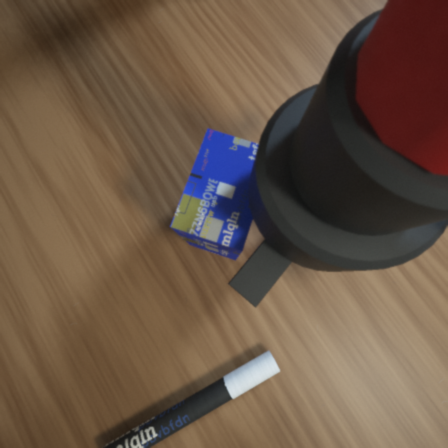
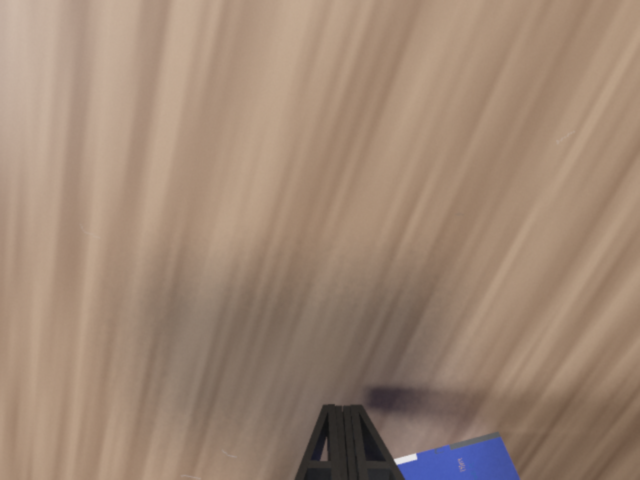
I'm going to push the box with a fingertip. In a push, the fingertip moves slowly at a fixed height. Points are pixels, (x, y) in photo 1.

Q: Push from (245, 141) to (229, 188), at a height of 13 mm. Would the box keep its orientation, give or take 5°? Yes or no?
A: Yes
